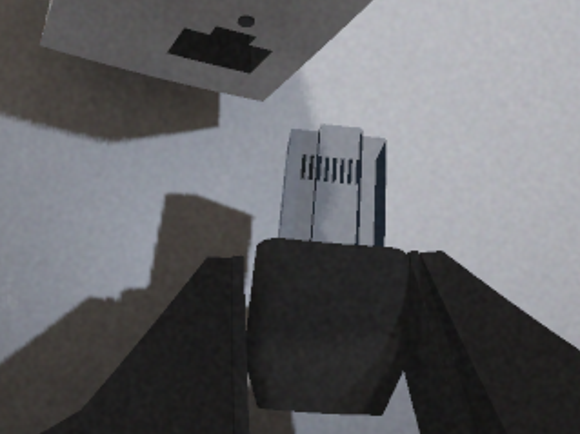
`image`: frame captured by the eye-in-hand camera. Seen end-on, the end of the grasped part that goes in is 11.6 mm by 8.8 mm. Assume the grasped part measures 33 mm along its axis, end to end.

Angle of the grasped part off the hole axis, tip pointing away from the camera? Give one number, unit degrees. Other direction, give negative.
+3

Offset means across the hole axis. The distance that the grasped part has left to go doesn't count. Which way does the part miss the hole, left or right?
right

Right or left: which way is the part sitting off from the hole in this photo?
right

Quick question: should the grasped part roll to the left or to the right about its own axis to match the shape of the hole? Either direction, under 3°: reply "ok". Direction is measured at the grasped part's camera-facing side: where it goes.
Right

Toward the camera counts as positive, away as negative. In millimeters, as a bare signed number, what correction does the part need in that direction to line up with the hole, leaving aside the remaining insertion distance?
4.4

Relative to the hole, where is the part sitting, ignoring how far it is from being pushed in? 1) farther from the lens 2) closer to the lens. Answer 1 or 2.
1

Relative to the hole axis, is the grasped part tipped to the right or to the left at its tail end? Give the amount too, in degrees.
7° left

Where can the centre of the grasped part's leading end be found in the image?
(335, 143)

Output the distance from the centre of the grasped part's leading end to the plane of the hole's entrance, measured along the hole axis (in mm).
11.0

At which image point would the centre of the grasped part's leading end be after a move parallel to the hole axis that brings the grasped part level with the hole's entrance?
(330, 68)

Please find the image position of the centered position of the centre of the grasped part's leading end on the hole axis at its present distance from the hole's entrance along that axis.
(215, 131)

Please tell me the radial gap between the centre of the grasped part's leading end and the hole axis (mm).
15.1
